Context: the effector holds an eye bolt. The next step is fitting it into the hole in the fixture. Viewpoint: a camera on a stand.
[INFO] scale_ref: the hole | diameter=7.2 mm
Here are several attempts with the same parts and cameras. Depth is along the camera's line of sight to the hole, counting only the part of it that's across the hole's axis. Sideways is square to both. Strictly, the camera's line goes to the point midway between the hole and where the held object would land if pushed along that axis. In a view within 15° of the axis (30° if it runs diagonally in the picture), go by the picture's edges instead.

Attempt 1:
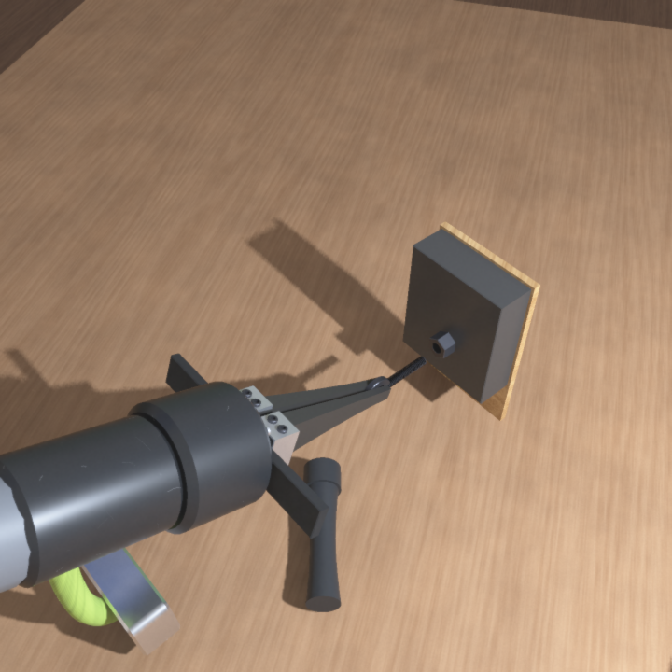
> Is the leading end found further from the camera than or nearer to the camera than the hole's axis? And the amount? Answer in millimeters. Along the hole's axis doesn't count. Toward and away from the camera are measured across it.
further, 3.1 mm
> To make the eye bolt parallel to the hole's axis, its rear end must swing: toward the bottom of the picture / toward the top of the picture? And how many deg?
0°
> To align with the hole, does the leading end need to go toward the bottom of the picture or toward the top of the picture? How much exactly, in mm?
up, 1.4 mm

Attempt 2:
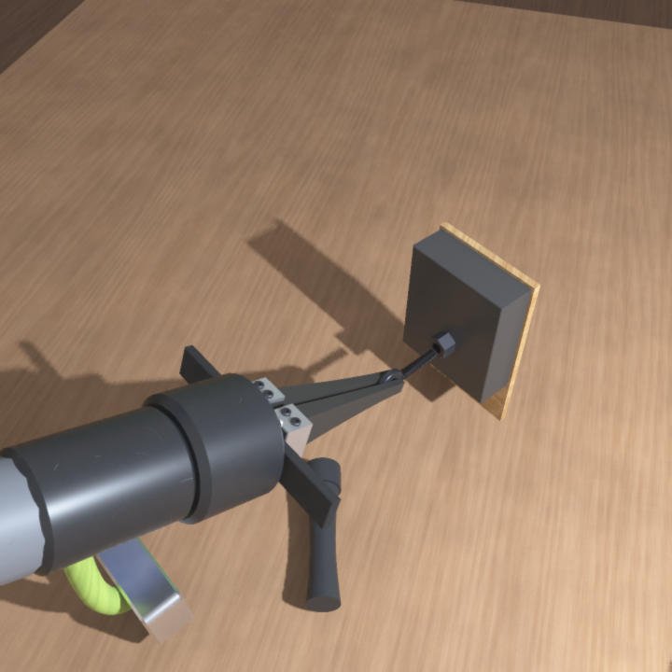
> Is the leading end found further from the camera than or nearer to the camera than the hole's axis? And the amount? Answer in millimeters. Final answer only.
further, 1.3 mm
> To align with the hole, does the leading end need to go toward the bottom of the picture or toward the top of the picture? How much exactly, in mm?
up, 1.3 mm

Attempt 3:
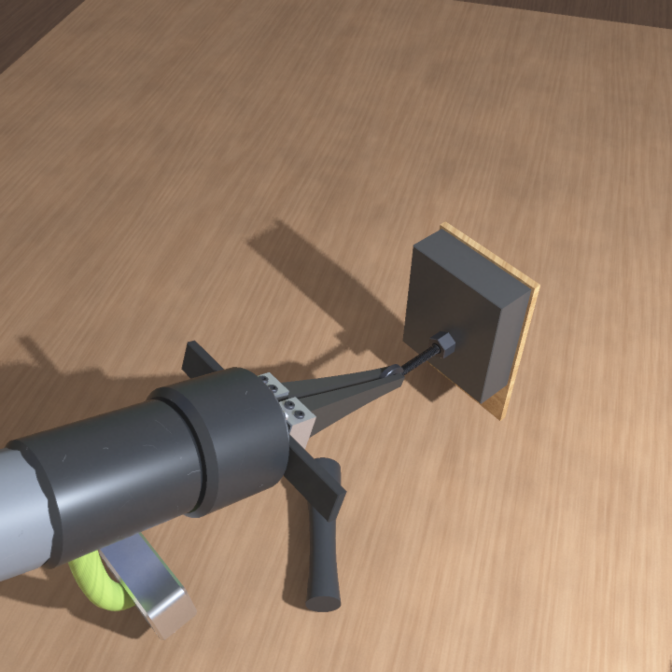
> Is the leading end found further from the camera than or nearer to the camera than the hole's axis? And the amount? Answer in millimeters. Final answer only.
0.0 mm
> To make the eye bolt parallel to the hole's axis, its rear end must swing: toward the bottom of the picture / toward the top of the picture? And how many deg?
0°
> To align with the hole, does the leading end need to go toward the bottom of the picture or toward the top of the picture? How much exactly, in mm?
0.0 mm

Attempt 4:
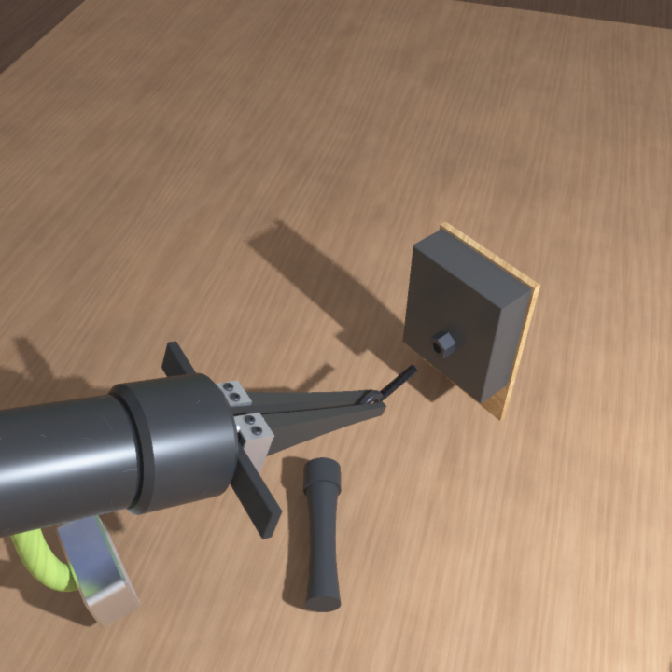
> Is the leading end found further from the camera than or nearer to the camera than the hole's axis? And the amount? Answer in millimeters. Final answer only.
further, 5.0 mm
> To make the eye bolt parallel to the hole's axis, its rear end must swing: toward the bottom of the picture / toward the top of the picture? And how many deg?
up, 5°
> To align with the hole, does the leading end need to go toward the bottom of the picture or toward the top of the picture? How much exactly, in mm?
up, 2.6 mm

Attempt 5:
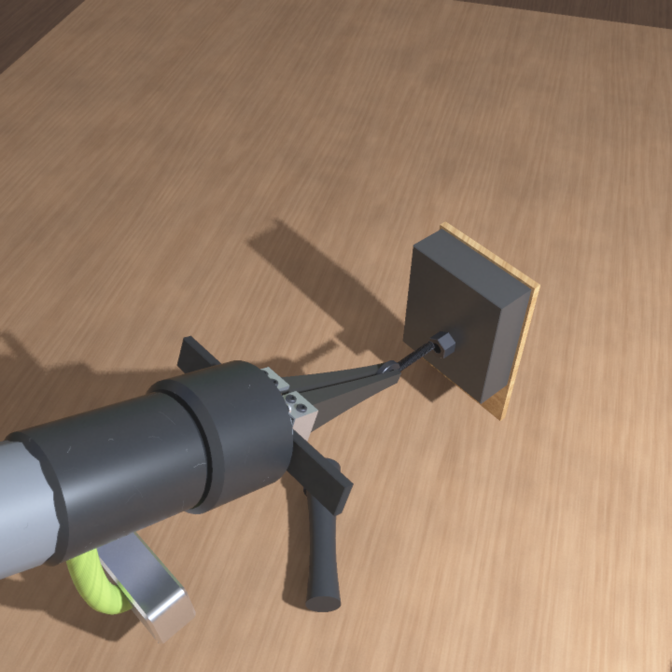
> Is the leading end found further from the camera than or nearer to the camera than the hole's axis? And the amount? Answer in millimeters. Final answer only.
nearer, 1.5 mm
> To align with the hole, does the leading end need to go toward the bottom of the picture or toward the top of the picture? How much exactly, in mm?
down, 3.5 mm

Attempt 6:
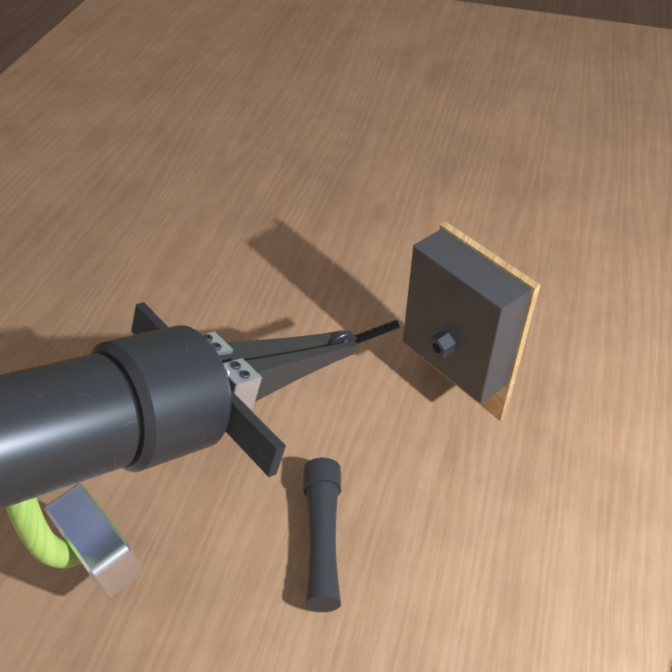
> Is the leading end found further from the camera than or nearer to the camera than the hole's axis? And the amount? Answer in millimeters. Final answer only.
further, 2.8 mm
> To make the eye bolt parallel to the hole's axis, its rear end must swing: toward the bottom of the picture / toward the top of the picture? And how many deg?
down, 11°
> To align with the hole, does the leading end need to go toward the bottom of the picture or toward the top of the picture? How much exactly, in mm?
down, 25.6 mm

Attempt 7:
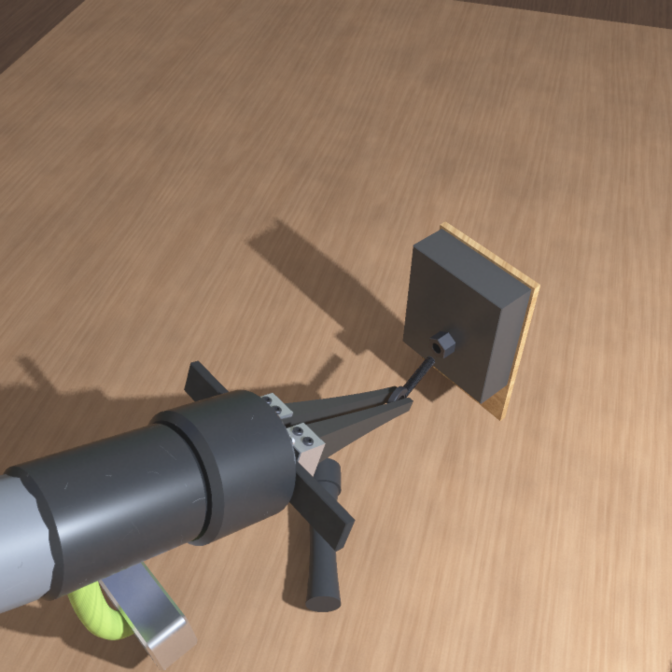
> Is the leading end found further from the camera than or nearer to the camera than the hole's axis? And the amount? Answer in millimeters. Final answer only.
nearer, 2.3 mm
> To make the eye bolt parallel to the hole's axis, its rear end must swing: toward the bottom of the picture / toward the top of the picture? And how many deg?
up, 14°
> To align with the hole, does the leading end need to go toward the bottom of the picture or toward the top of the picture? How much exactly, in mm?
up, 3.9 mm
